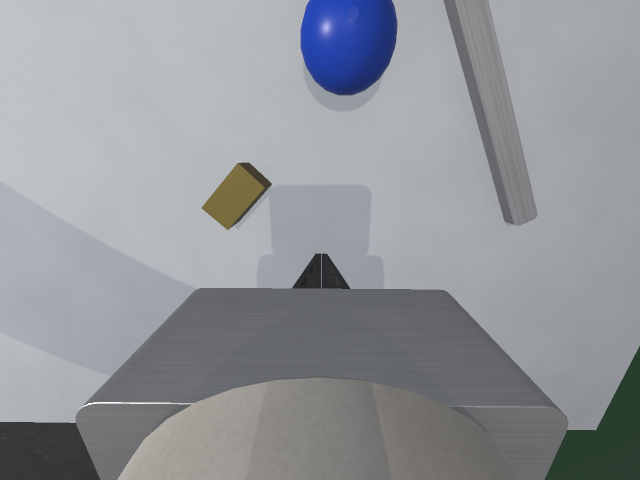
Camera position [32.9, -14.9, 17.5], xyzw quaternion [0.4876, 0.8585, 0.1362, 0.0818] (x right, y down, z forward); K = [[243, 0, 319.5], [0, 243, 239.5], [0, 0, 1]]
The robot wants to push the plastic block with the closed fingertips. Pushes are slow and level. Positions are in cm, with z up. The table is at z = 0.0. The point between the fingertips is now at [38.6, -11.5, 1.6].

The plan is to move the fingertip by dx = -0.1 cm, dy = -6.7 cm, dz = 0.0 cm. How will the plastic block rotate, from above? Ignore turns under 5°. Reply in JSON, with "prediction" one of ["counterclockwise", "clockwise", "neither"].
{"prediction": "clockwise"}

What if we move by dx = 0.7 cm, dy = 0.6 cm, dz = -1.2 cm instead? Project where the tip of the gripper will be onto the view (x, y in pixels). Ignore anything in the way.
[324, 263]

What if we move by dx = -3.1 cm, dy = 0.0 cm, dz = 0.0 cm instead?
[345, 221]

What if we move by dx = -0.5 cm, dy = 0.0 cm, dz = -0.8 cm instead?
[324, 249]
